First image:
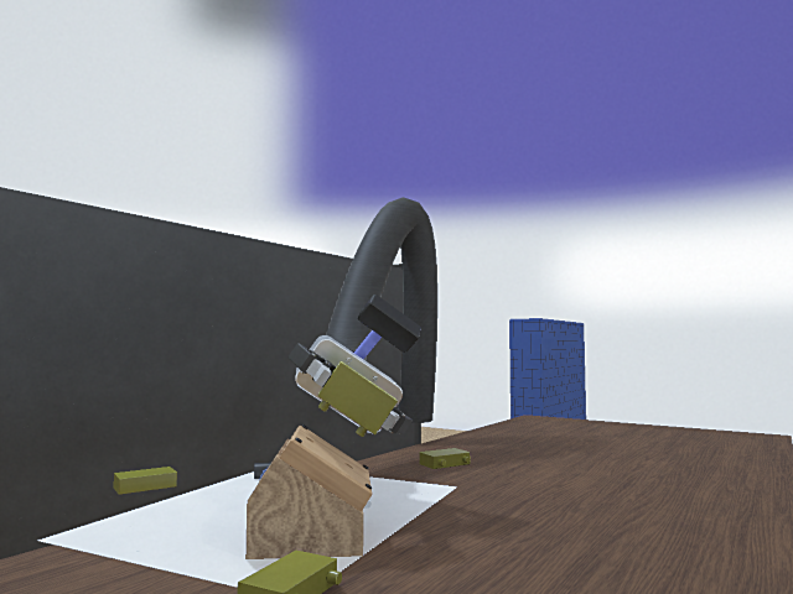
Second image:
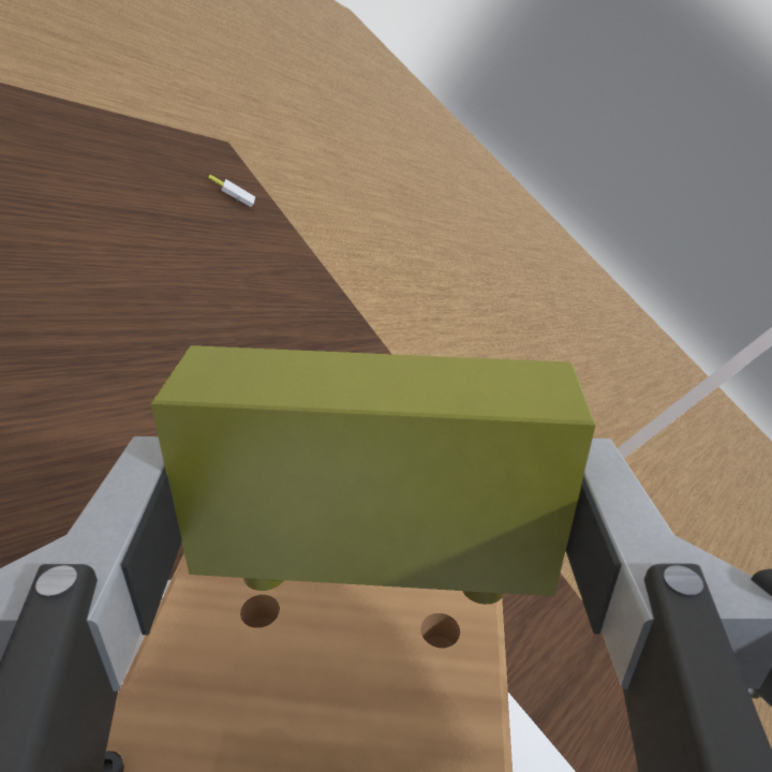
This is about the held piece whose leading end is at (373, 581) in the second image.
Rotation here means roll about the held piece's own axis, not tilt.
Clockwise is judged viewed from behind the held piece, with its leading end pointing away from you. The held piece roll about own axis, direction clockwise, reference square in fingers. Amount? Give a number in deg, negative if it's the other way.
4
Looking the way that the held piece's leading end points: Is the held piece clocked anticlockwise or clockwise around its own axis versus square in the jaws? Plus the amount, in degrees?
4 degrees clockwise
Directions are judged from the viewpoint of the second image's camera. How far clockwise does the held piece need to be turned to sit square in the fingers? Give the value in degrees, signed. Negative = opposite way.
-4
